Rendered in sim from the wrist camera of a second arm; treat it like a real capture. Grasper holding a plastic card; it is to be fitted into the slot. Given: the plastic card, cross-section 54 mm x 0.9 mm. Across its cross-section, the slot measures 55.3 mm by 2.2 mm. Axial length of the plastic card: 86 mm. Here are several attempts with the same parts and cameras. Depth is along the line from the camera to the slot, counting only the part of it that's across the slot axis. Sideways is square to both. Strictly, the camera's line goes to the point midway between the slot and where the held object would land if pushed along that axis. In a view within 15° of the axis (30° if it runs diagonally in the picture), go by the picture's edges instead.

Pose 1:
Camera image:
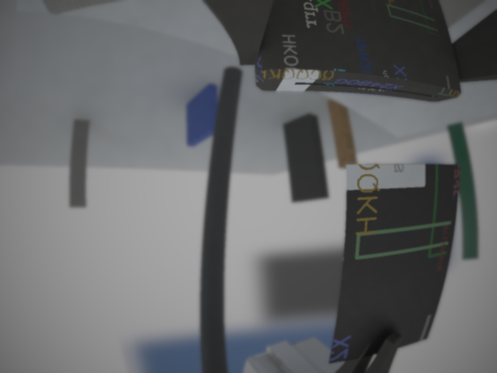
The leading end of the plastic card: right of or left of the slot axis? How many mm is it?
10.1 mm right
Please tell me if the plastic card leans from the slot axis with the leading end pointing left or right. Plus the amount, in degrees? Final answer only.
0 deg
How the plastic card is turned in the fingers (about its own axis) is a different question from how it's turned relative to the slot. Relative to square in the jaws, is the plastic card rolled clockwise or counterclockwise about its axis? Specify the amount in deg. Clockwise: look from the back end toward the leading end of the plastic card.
30 deg counterclockwise
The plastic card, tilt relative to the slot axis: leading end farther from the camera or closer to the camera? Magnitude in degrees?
1 deg farther
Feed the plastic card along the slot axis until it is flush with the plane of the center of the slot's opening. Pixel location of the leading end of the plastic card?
(407,97)

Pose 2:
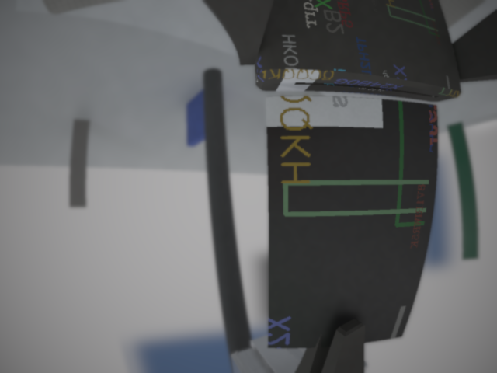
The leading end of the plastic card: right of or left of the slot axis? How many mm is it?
5.8 mm left
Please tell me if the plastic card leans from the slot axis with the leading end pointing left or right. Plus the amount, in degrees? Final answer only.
2 deg right
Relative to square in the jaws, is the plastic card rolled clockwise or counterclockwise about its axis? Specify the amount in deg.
31 deg counterclockwise
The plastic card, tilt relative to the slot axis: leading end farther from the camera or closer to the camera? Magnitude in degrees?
1 deg closer
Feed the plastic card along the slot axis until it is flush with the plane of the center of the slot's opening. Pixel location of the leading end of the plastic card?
(358,82)

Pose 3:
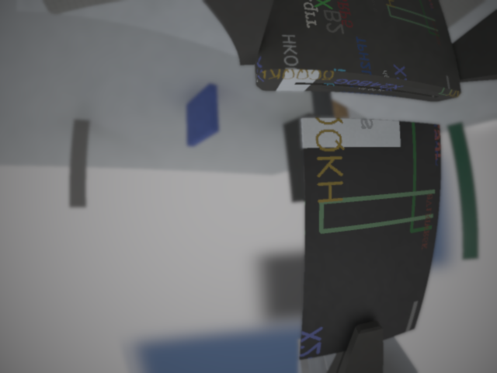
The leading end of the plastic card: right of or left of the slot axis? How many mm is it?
0.3 mm right
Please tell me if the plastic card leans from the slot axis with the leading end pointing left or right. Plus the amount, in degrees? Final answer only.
0 deg
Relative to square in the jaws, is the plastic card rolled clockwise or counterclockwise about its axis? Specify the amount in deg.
7 deg clockwise
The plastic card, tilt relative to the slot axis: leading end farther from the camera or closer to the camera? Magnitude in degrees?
0 deg
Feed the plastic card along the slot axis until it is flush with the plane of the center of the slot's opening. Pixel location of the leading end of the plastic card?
(379,88)

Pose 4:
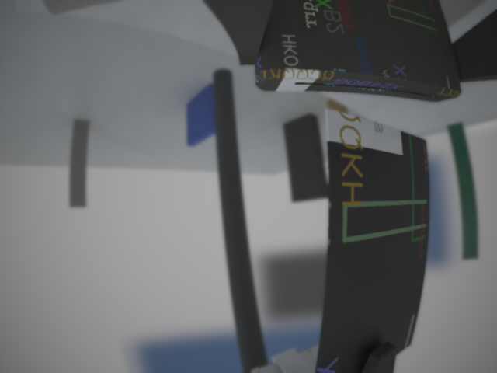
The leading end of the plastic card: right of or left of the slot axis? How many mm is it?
2.2 mm right
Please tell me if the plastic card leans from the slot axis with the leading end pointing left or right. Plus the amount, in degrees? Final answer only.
2 deg left
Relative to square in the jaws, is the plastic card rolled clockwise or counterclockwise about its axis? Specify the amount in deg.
0 deg
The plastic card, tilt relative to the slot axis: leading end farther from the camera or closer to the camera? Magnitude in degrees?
10 deg farther
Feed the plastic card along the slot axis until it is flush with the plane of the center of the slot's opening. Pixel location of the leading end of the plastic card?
(385,89)
